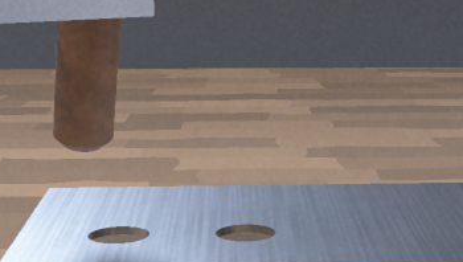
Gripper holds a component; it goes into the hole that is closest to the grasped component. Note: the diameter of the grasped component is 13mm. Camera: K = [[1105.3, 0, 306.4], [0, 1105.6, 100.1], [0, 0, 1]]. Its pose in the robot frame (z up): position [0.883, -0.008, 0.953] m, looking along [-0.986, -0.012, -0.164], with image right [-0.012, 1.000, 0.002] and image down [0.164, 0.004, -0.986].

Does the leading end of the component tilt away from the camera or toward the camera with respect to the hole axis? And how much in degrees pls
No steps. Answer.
away, 14°
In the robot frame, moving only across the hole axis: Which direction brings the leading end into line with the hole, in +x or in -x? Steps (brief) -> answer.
Move right ≈ 7.1 mm, along [-0.20, 0.98, 0.00]
Move away from the camera ≈ -5.5 mm, along [-0.98, -0.20, 0.00]
x: 7.1 × -0.2 + -5.5 × -0.98 = 4.0 mm
=> +x
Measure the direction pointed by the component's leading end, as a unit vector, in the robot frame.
[-0.22, -0.12, -0.97]
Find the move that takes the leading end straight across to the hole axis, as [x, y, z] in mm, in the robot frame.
[4.0, 8.1, 0.0]
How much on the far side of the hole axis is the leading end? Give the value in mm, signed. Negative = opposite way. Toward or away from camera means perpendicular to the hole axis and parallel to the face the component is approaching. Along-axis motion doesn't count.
5.5
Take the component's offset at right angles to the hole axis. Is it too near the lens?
No
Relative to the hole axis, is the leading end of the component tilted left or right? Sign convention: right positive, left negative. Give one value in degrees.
-4
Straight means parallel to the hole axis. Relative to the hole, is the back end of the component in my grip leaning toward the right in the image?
Yes
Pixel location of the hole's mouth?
(118, 234)
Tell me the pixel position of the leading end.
(83, 142)
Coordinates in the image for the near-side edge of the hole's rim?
(119, 243)
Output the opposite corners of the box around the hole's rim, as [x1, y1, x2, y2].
[87, 226, 149, 243]
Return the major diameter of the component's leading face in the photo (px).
42 px
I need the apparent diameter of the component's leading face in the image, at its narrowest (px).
18 px
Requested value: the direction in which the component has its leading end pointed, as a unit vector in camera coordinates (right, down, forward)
[-0.12, 0.92, 0.38]
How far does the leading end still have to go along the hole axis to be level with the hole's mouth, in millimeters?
19.6 mm
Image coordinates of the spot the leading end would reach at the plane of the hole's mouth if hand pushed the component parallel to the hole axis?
(85, 229)
